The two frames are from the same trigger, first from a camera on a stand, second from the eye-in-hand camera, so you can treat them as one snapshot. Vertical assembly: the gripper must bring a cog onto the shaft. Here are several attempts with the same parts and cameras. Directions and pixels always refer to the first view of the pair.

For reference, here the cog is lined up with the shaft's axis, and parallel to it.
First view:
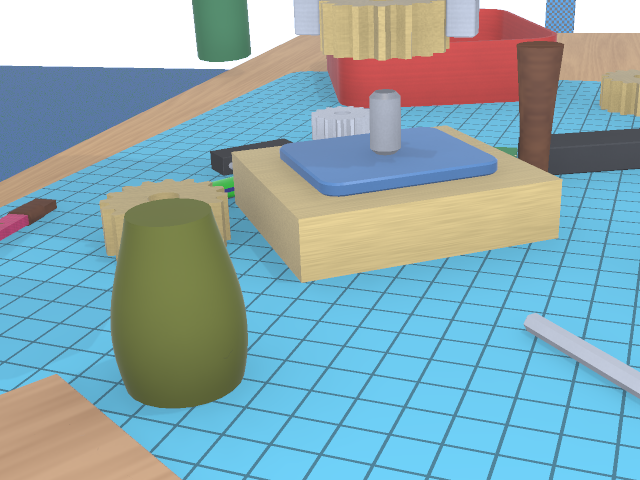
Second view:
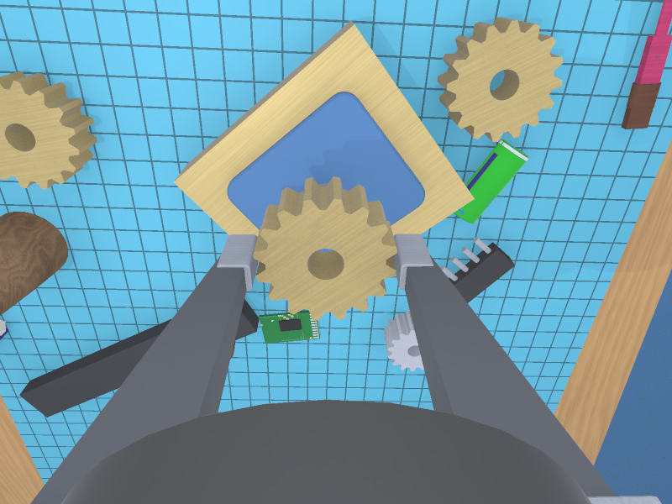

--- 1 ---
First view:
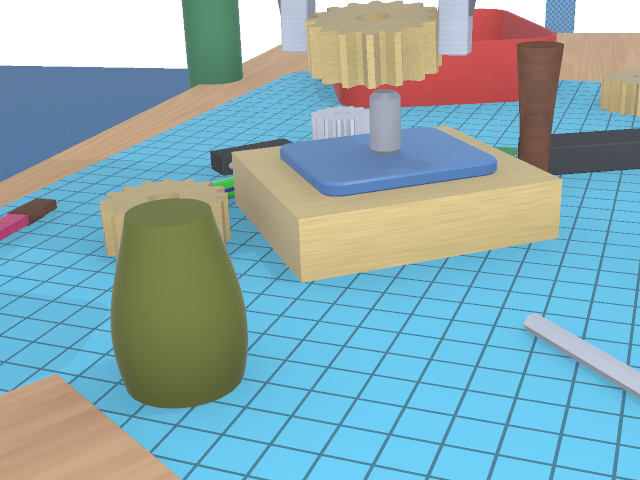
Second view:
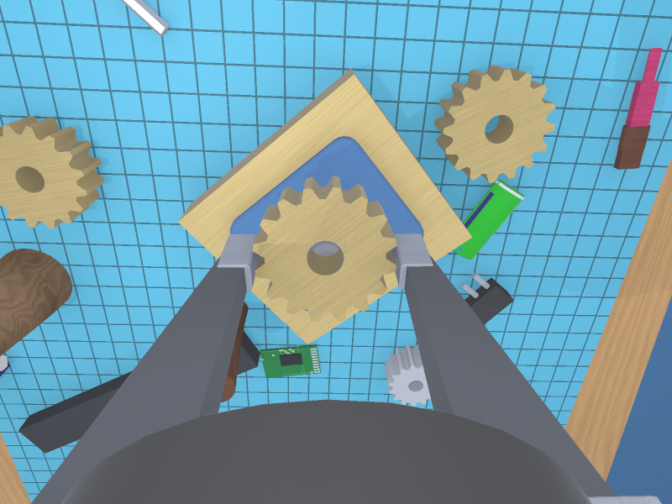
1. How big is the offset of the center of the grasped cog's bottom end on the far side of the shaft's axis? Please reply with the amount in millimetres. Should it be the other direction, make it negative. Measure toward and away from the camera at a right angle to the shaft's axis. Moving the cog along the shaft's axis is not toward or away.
-14

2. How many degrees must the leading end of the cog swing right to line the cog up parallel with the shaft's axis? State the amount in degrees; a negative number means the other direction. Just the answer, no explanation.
-2
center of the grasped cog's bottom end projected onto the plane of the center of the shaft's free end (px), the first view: (375, 99)
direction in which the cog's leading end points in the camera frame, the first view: [0.07, 0.88, 0.47]
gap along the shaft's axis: 12 mm

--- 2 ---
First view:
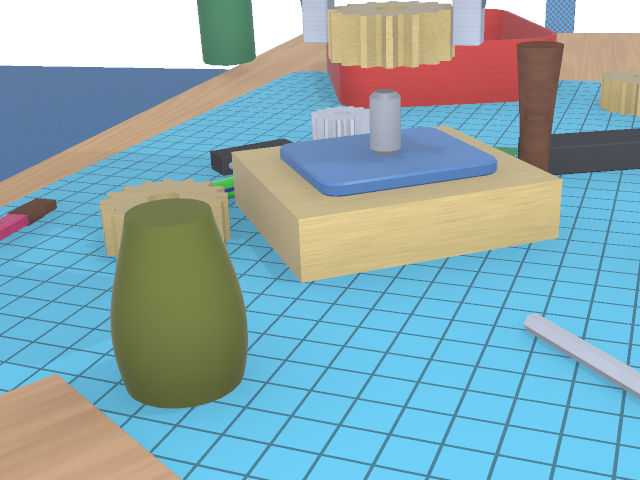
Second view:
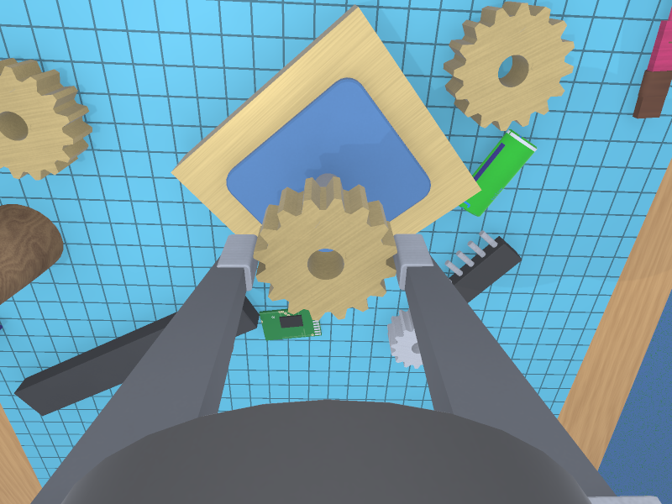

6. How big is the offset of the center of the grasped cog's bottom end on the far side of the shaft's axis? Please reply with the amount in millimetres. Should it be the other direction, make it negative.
6

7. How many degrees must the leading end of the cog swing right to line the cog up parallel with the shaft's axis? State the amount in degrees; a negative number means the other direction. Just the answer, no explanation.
0
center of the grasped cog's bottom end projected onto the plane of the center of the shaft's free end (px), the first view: (391, 88)
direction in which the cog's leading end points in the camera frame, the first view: [0.04, 0.93, 0.36]
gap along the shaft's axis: 12 mm

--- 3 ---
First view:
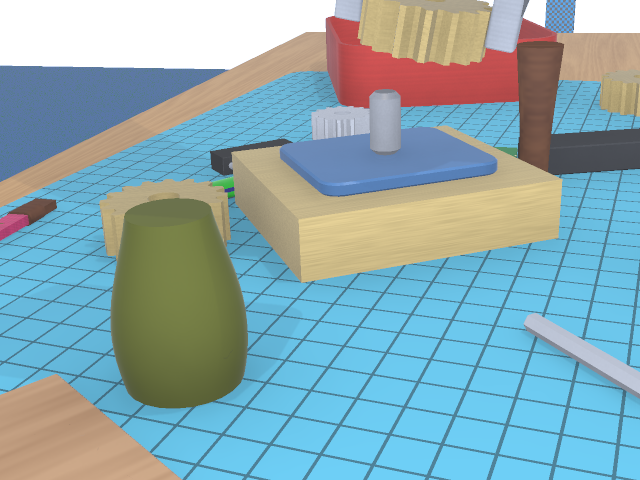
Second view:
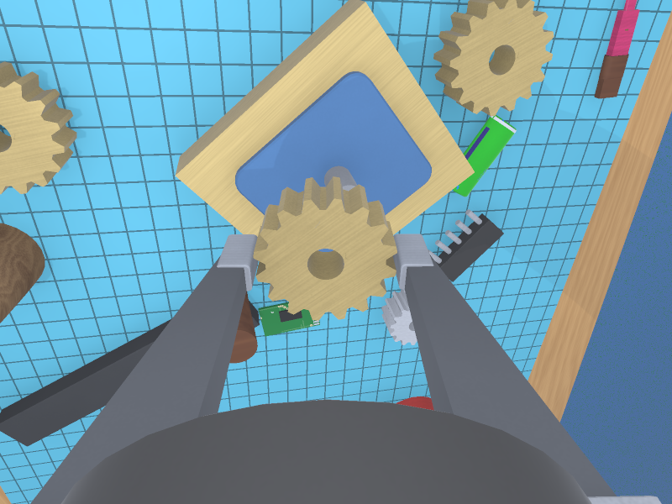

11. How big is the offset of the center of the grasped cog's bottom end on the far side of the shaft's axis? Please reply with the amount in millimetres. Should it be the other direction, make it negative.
3

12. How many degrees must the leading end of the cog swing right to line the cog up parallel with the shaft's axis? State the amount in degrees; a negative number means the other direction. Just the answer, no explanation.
10
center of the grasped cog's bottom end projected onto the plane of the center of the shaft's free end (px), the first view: (420, 89)
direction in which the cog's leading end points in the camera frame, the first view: [-0.13, 0.89, 0.44]
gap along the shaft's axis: 16 mm
